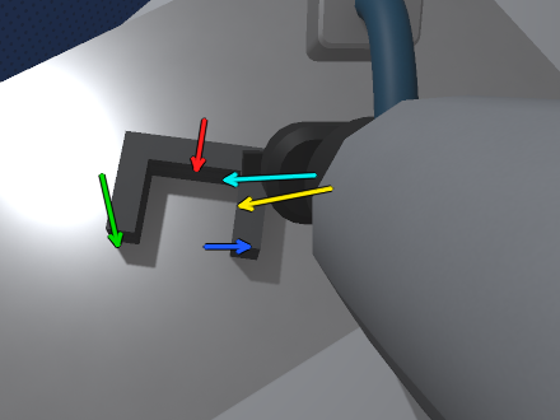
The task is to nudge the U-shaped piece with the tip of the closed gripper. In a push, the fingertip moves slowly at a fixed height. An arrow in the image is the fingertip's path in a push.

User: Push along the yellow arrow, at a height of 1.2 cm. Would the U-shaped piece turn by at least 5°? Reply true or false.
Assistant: true
